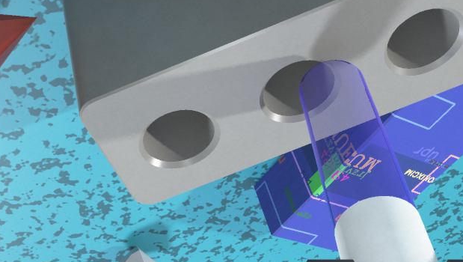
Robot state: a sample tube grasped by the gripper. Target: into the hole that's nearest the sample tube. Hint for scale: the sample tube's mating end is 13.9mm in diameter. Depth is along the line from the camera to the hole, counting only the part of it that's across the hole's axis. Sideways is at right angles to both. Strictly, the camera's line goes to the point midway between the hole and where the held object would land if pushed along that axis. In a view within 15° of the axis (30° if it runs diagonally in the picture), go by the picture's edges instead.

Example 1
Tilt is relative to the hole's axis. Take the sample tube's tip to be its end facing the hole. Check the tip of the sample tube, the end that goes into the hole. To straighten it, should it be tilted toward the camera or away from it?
Toward the camera

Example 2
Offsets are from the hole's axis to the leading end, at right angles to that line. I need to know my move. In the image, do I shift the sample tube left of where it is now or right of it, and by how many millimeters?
Left of it, 6.5 mm

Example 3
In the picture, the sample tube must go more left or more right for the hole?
More left

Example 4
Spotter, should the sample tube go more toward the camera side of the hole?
No

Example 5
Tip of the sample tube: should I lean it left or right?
Left.

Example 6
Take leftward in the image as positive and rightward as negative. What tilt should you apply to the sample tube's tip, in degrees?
6°

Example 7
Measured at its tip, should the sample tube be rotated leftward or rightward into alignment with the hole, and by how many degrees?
Leftward, 6°
